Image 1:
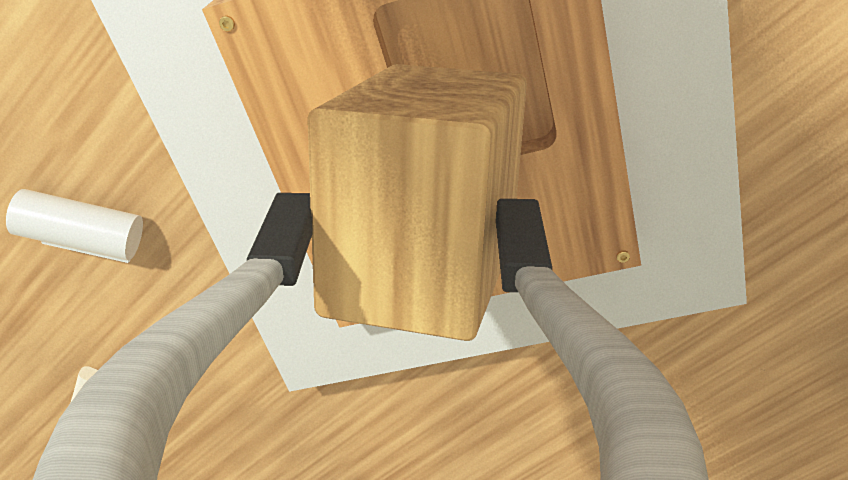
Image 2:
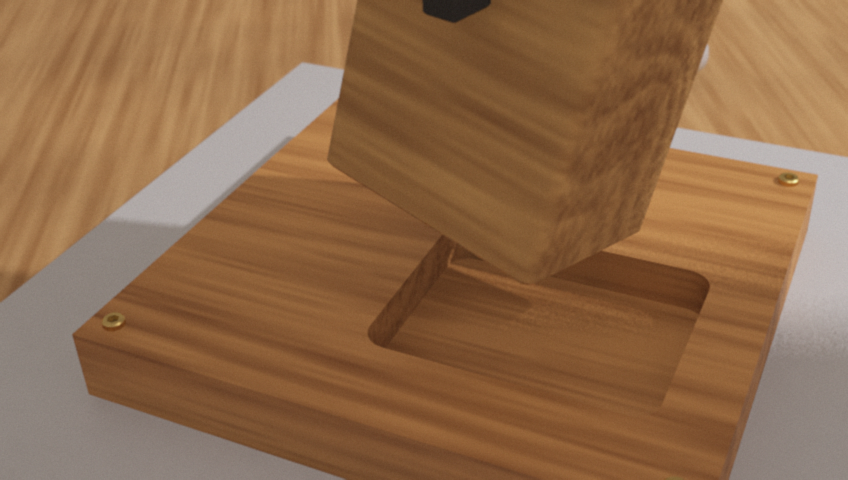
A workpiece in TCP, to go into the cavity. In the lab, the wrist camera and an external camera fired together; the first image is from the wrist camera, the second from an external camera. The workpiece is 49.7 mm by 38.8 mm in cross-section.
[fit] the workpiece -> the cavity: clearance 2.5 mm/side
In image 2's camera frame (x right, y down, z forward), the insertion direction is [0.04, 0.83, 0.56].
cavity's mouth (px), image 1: (468, 80)
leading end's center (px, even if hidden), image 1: (452, 155)
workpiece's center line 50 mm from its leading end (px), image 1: (404, 217)
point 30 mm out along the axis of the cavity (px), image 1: (470, 118)
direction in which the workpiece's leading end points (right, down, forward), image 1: [0.25, -0.38, 0.89]
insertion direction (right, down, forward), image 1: [0.04, -0.52, 0.85]
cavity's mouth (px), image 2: (541, 307)
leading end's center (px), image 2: (483, 197)
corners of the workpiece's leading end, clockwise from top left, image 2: (327, 163), (450, 127), (637, 231), (526, 286)
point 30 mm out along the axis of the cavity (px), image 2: (546, 168)
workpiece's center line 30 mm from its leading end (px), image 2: (523, 50)
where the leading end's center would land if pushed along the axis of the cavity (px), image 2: (484, 264)
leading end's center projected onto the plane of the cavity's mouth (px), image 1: (452, 134)

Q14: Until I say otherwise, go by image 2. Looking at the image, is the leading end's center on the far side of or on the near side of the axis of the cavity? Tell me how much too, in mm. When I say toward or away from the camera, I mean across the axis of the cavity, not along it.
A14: far side, 13.6 mm

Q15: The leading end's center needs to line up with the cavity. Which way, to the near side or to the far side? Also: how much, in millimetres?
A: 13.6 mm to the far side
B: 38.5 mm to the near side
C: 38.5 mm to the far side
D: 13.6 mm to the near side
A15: D

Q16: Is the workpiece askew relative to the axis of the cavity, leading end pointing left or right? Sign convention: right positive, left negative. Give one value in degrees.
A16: -14

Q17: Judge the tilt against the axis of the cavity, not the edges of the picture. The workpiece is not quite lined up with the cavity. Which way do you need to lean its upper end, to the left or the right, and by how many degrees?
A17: To the left, 14°

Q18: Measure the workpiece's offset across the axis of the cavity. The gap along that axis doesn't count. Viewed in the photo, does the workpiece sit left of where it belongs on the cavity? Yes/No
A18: Yes

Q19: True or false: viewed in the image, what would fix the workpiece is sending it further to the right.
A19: True

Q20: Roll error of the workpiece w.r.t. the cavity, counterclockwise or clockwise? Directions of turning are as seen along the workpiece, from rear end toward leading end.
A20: clockwise

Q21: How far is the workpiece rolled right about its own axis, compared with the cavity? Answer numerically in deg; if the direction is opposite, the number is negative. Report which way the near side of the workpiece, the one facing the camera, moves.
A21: -16

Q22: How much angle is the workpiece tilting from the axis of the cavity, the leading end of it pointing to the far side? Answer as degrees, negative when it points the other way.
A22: -5

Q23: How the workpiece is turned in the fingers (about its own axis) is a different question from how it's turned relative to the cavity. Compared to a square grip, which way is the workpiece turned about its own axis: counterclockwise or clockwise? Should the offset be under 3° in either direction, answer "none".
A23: none
